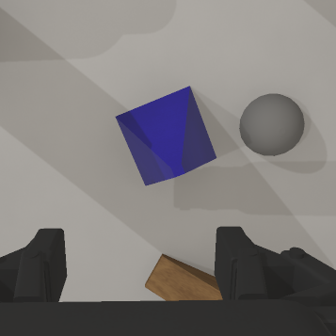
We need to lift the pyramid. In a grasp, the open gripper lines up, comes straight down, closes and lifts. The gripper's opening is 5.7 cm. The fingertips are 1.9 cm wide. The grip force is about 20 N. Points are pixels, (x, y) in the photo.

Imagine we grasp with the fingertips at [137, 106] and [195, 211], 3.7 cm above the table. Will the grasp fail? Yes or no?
No
